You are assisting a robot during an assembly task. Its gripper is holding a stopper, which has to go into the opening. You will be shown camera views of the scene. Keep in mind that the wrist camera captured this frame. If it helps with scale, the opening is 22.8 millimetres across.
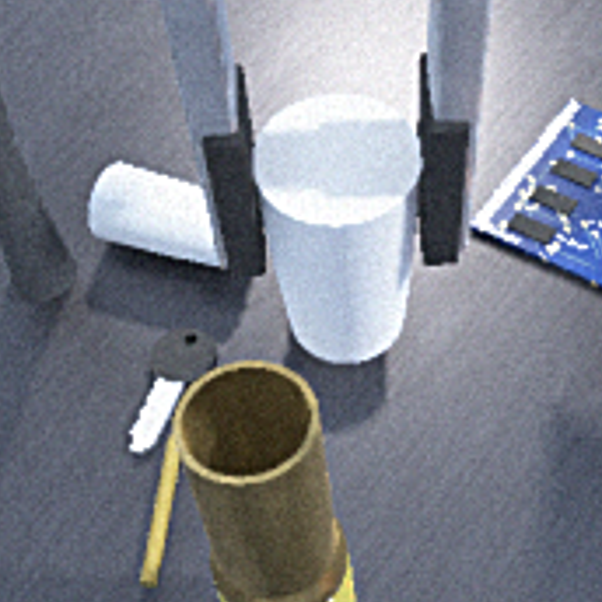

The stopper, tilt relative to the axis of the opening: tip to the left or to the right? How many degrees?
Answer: 0 degrees

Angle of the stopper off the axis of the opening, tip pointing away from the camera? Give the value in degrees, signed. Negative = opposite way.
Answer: 8

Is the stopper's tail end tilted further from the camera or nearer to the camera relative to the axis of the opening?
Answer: Nearer

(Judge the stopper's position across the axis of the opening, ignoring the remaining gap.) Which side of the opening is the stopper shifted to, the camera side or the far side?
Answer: The far side, 11.5 mm.

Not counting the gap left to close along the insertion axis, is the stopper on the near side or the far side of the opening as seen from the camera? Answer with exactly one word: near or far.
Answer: far
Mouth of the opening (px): (245,420)
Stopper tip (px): (346,313)
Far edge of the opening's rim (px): (238,368)
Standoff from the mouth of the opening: 10.1 mm
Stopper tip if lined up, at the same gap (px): (237,387)
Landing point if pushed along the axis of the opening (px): (350,348)
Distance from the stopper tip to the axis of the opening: 23.2 mm
